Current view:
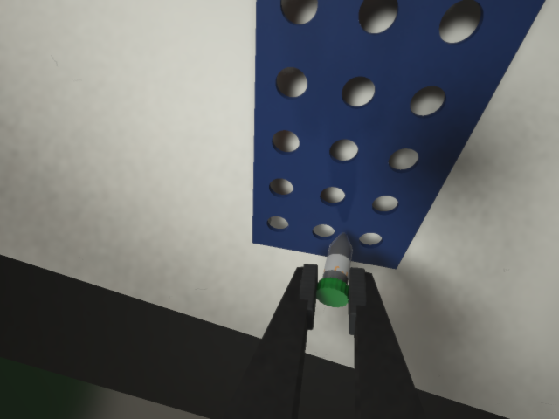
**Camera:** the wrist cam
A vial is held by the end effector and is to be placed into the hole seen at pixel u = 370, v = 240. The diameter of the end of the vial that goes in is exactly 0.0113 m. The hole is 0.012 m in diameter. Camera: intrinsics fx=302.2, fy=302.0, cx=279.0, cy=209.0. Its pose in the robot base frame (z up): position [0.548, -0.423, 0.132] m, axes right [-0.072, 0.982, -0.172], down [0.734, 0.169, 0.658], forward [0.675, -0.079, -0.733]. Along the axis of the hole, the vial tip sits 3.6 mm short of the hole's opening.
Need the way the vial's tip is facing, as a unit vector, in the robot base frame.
[-0.02, 0.11, -0.99]
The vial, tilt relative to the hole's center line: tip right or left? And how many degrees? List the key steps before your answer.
Tip at (343, 234)
30 mm back along its center line: (334, 281)
If it were straight, that would be at (342, 282)
The difference has a component of 8.0 px left
At about 2.3 px/mm, that's 8.0 / 2.3 = 3.5 mm
Its rear end leans asin(3.5 / 30) = 7° that way, so its tip points right
So: right, 7°
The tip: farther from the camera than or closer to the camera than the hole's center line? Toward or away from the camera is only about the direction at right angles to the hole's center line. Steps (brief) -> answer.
Tip at (343, 234), hole at (370, 240)
Gap along the axis ≈ 3.6 mm
Pushed straight in, it lands at (343, 229)
Its miss has a component of 11.8 px closer to the camera
Scale that way ≈ 1.33 px/mm
Offset = 11.8 / 1.33 = 8.9 mm
So: closer
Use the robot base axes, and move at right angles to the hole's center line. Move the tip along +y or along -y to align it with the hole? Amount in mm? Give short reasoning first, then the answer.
Move right ≈ 13.5 mm, along [-0.25, 0.97, 0.00]
Move farther from the camera ≈ 8.8 mm, along [0.97, 0.25, 0.00]
y: 13.5 × 0.97 + 8.8 × 0.25 = 15.3 mm
So: +y, 15.3 mm
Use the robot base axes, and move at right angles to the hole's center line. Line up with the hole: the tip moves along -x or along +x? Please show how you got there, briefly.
Move right ≈ 13.5 mm, along [-0.25, 0.97, 0.00]
Move farther from the camera ≈ 8.8 mm, along [0.97, 0.25, 0.00]
x: 13.5 × -0.25 + 8.8 × 0.97 = 5.2 mm
So: +x
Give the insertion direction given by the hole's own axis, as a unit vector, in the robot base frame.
[0.00, 0.00, -1.00]
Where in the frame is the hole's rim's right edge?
(382, 240)
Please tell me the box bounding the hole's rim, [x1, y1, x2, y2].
[358, 232, 382, 248]
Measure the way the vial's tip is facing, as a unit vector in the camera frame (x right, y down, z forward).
[0.29, -0.65, 0.71]
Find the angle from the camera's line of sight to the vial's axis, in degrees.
46°
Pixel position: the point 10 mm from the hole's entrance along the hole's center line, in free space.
(371, 255)
